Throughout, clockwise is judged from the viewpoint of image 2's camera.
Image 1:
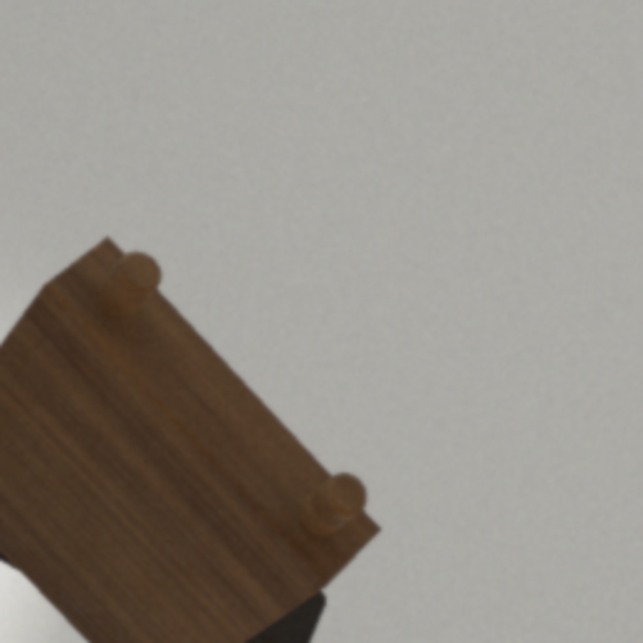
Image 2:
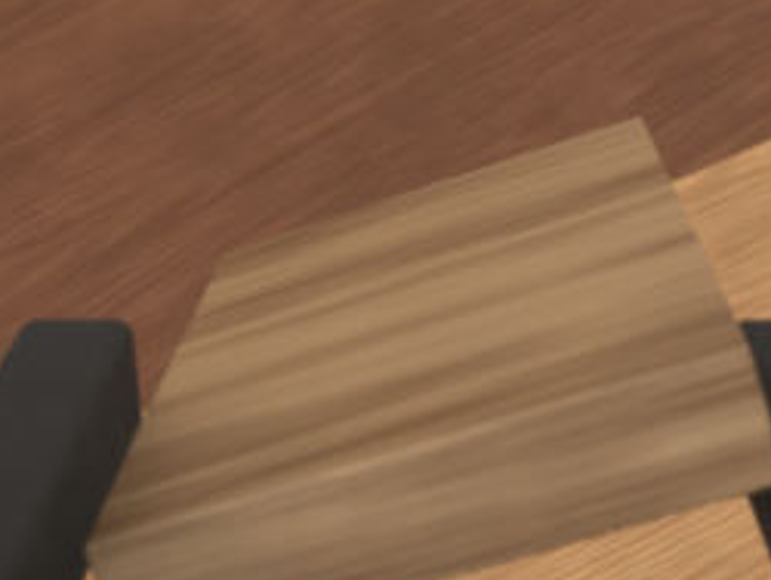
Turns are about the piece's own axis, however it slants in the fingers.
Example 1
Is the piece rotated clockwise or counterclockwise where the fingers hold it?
Counterclockwise

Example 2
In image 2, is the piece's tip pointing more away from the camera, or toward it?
Away

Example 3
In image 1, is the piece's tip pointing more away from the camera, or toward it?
Toward
